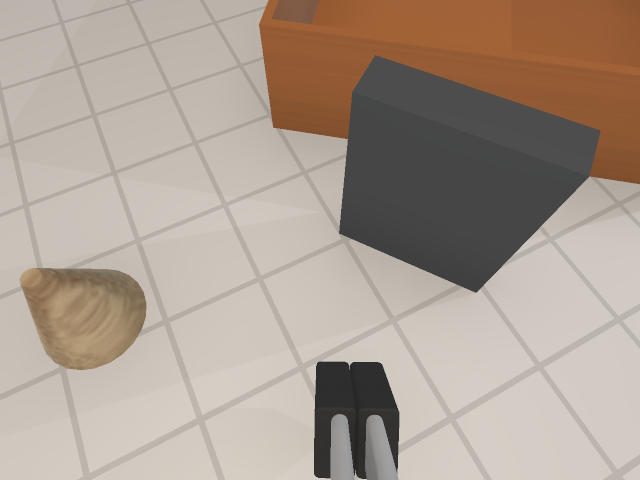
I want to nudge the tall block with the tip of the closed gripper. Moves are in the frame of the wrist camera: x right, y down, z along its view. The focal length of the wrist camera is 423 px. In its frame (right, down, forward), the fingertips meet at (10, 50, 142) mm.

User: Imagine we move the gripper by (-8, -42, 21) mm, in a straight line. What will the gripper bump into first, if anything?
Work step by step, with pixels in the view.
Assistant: Path of the gripper's tip: (348, 389) to (323, 262)
Height above the table: 14 mm to 14 mm
Nothing is in the way.
Answer: Nothing

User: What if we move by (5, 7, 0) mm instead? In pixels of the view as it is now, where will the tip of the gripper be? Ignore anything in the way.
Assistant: (364, 409)

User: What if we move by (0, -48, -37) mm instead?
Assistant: (358, 248)

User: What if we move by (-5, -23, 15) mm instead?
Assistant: (333, 312)

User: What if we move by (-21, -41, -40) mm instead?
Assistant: (274, 279)

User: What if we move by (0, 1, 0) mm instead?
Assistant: (348, 391)
